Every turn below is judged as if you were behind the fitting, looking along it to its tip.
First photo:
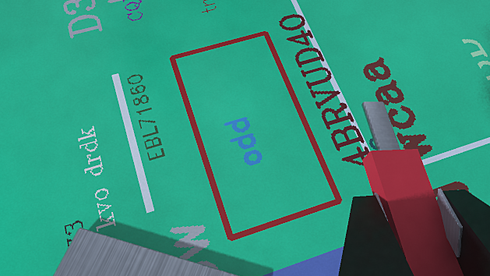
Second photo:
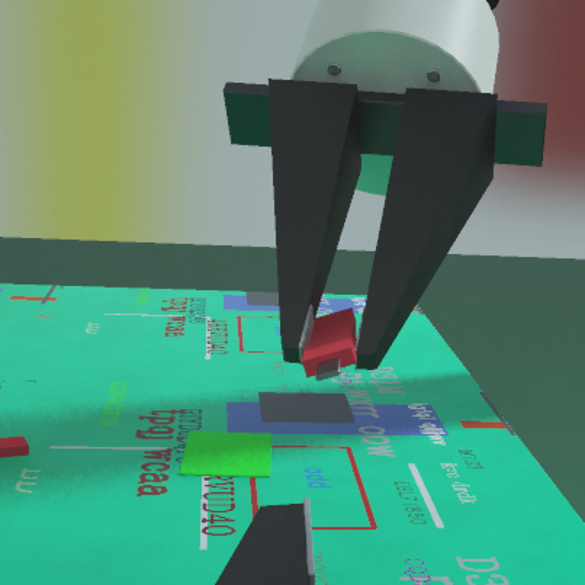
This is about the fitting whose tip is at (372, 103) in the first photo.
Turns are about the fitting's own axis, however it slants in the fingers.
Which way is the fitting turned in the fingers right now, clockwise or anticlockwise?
Clockwise
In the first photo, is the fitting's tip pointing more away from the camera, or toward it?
Away
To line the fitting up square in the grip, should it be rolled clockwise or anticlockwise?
Anticlockwise
